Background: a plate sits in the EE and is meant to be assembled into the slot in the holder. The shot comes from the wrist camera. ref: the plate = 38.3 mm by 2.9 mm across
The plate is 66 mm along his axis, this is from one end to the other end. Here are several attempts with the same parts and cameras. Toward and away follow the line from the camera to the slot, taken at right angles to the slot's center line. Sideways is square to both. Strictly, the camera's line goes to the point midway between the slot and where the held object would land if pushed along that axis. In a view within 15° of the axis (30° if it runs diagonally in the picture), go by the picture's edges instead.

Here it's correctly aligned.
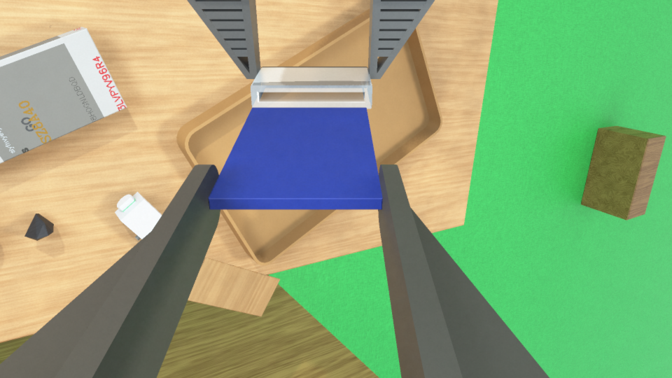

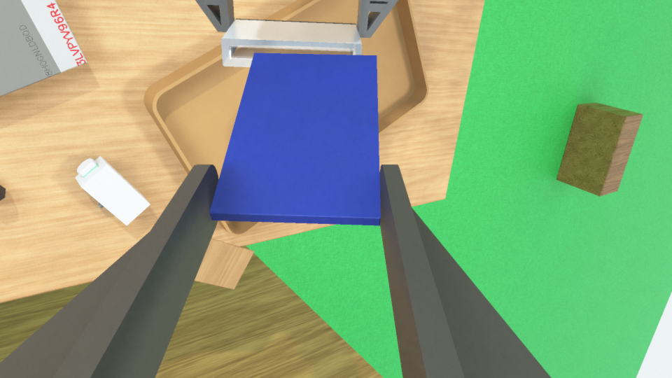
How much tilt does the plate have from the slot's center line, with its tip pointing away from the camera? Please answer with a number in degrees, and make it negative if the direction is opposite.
-17
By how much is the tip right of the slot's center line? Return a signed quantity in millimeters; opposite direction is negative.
7
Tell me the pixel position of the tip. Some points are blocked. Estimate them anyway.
x=315, y=57
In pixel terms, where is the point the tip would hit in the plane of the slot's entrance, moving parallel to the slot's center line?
x=315, y=55

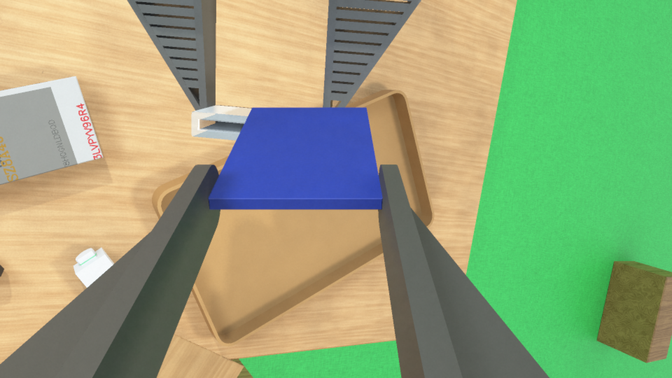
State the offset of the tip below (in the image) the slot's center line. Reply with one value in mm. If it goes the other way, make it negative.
-7
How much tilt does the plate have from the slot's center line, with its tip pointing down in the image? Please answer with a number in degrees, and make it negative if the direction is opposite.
-13
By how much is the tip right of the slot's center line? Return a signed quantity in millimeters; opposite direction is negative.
20
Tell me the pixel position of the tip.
x=309, y=111
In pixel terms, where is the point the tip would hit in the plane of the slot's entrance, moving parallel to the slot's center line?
x=310, y=110

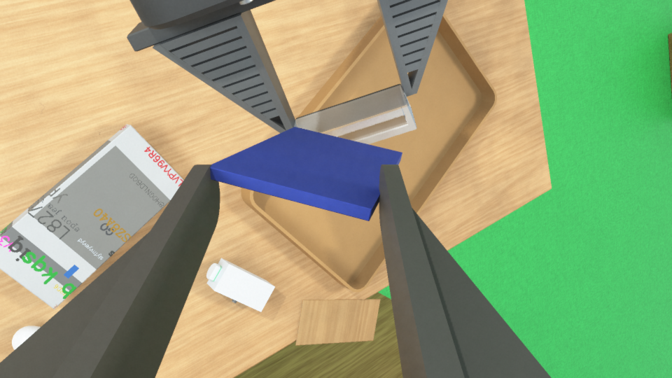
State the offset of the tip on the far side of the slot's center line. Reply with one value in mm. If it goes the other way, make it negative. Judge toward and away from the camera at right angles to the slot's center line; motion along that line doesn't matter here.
0
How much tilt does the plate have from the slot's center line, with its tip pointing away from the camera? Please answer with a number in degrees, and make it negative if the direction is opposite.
12
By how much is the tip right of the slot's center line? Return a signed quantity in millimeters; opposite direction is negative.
-2
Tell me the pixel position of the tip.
x=347, y=143
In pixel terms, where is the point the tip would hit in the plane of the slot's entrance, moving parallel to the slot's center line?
x=346, y=138

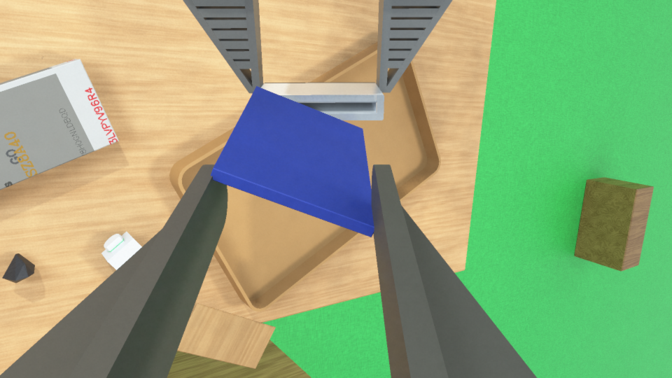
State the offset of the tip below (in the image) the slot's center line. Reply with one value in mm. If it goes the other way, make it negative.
0
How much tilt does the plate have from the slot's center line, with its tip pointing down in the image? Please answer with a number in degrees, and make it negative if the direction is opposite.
-6
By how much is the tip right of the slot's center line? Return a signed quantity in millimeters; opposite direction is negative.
-3
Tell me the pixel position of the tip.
x=309, y=111
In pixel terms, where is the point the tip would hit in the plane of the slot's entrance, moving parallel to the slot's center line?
x=309, y=109

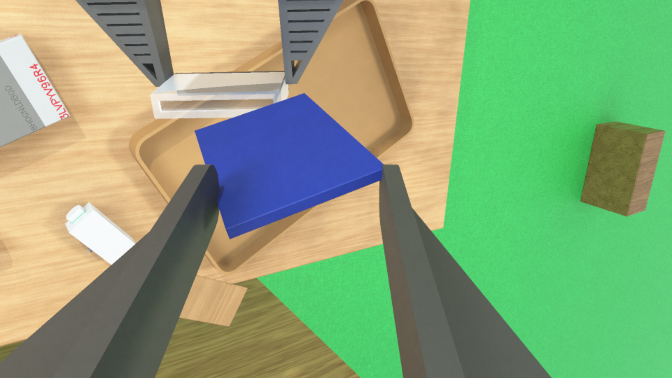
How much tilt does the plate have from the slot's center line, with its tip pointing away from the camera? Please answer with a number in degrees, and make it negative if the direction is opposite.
11
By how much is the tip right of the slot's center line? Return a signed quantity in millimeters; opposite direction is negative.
12
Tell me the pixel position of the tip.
x=251, y=115
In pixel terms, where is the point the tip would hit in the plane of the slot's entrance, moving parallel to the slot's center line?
x=254, y=109

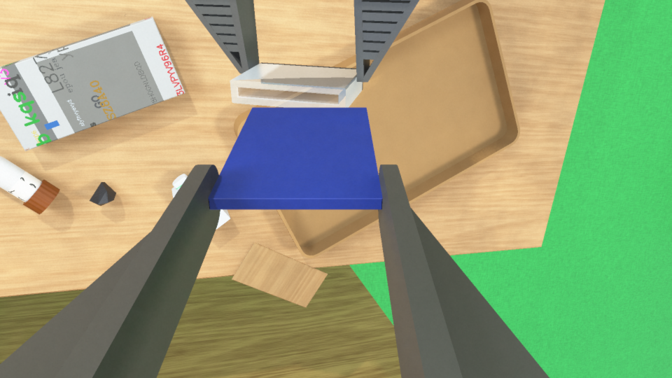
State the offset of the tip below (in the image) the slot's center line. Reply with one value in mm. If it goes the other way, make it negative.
1
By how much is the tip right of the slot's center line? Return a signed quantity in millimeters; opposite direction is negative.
13
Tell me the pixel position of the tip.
x=309, y=111
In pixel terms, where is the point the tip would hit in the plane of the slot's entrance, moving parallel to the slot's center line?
x=320, y=100

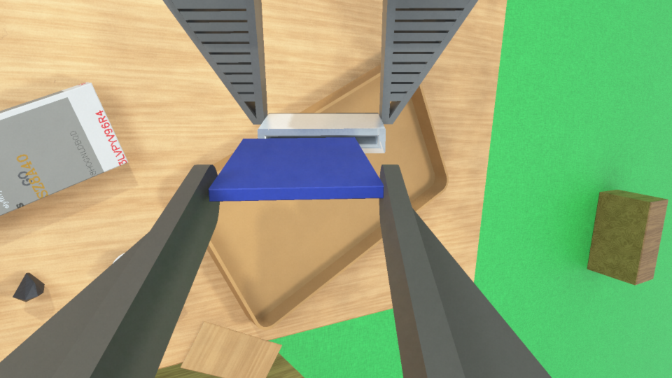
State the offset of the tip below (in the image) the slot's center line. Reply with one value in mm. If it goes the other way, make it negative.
0
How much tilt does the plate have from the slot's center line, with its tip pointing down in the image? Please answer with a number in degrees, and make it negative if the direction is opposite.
4
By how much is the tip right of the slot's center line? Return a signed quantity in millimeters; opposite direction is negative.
-8
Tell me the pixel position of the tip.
x=299, y=142
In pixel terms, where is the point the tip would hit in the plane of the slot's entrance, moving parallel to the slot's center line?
x=299, y=141
